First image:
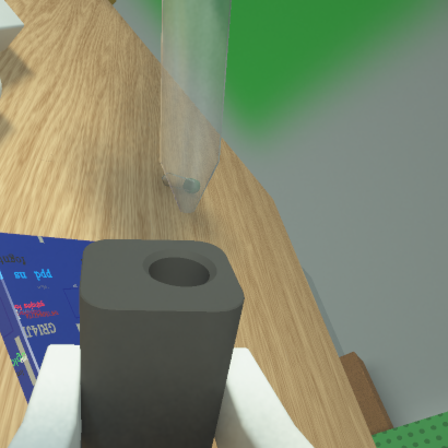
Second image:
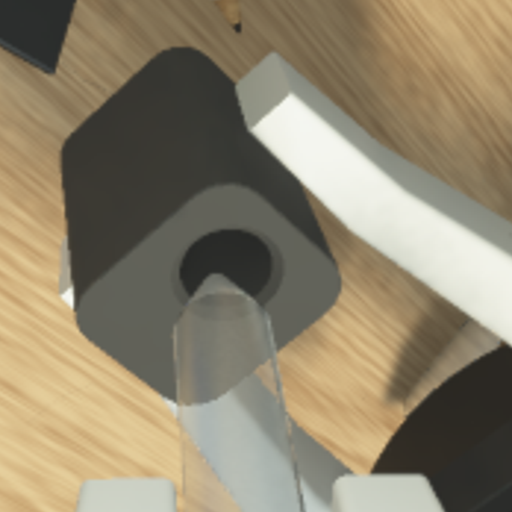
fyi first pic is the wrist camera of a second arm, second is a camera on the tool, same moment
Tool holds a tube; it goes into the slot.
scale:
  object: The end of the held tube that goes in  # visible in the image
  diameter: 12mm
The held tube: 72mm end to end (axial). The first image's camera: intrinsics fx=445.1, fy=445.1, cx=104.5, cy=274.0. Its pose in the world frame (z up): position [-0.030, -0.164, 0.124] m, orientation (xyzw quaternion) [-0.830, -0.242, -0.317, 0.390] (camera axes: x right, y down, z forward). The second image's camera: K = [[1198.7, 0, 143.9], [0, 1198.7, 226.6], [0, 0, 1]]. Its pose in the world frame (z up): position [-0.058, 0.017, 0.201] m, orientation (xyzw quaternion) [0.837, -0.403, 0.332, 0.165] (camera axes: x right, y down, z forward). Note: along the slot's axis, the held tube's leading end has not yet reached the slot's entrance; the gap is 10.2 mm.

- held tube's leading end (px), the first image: (187, 210)
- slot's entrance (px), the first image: (179, 266)
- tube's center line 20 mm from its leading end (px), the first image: (191, 113)
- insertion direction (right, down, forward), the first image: [-0.02, 0.85, 0.52]
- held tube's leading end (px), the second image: (216, 282)
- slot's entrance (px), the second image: (227, 274)
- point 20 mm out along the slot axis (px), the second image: (254, 363)
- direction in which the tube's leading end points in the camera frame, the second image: [-0.02, -0.52, 0.85]
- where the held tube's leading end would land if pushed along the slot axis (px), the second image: (204, 240)
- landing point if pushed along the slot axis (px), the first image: (182, 252)

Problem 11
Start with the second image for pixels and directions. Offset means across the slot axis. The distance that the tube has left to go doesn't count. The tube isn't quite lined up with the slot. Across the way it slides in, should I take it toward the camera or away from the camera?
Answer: away

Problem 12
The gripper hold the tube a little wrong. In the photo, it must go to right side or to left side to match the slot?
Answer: Right side

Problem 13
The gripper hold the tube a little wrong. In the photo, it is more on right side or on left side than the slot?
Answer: Left side
